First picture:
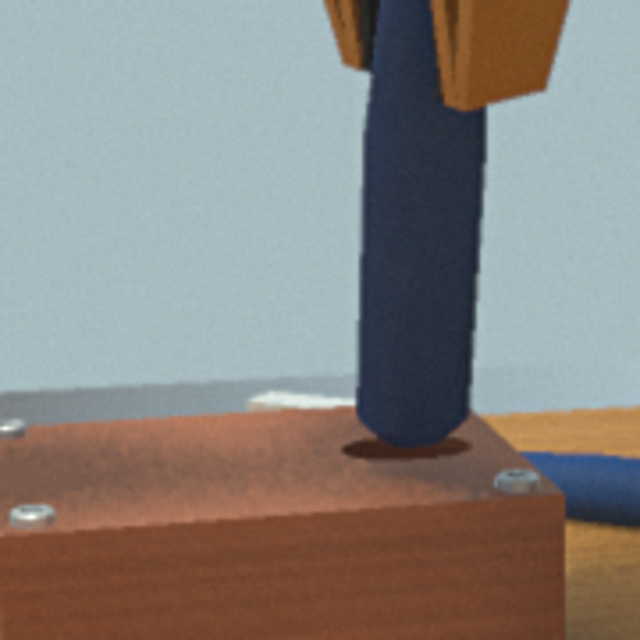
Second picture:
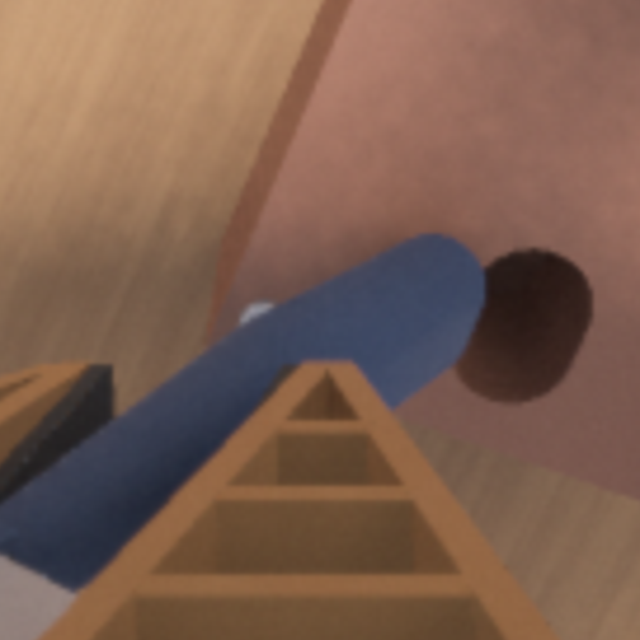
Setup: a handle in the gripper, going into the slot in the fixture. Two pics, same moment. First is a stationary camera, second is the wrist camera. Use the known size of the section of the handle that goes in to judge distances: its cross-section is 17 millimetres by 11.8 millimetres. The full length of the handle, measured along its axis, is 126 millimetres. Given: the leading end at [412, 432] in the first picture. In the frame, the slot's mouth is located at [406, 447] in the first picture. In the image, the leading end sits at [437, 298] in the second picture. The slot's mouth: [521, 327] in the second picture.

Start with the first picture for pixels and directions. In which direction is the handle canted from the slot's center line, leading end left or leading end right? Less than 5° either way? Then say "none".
none
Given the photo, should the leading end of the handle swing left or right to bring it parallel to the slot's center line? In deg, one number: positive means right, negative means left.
+3
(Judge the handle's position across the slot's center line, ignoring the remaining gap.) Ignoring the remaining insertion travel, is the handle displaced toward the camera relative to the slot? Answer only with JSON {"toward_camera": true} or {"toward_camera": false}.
{"toward_camera": true}
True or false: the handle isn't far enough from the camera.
True
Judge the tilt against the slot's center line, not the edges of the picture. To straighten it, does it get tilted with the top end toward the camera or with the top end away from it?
Top away
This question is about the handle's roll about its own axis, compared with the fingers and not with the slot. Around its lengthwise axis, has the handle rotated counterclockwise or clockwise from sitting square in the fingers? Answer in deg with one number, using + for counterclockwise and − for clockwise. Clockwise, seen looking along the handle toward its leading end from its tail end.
-24
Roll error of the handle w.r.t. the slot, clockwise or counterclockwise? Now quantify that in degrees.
Counterclockwise, 2°
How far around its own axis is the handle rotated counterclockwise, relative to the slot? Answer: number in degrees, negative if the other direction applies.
+2
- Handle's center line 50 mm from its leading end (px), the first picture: [425, 133]
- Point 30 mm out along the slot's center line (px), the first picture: [401, 252]
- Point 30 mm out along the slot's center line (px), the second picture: [546, 439]
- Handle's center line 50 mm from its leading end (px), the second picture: [265, 404]
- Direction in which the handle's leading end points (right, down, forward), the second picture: [0.24, -0.08, 0.97]
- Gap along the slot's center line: 5.2 mm
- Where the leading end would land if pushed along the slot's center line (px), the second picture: [435, 282]
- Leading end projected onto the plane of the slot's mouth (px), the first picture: [413, 466]
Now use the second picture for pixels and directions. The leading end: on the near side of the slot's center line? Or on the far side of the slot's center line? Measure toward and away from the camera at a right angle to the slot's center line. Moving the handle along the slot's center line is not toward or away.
Near side
